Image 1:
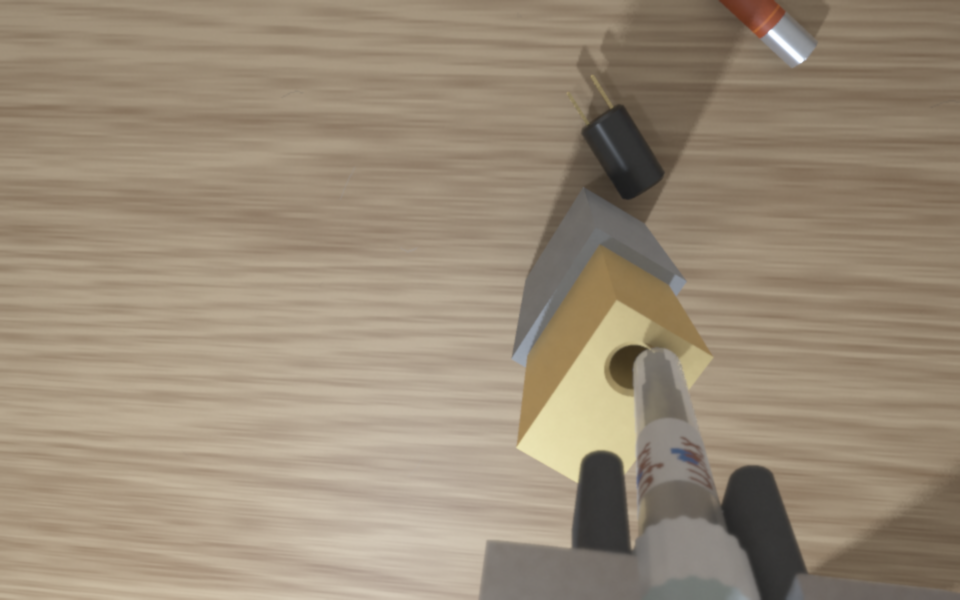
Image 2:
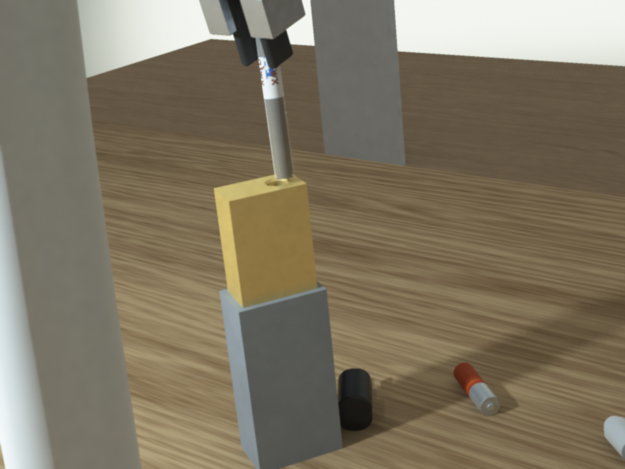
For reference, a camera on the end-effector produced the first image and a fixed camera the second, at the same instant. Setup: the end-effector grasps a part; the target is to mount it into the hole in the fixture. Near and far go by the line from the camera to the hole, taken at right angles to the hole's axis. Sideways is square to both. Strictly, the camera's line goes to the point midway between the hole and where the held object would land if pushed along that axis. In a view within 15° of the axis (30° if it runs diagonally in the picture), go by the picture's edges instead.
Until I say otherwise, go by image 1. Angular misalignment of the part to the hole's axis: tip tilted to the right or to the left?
right

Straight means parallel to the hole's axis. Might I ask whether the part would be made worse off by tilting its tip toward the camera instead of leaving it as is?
No

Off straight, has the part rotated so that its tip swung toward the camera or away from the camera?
Away from the camera

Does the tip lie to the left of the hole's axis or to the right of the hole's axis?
right

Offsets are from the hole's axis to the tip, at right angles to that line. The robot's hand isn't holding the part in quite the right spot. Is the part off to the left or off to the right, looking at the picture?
It's off to the right.

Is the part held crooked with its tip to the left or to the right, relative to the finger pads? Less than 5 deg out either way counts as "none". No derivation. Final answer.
right
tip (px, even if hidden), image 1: x=657, y=369
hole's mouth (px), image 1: x=634, y=369
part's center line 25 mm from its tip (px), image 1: x=662, y=405
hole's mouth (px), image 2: x=277, y=181
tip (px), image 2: x=284, y=177
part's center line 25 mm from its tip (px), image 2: x=279, y=134
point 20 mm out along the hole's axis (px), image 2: x=273, y=149
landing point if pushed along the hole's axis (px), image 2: x=285, y=182
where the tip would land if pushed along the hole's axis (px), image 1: x=655, y=364
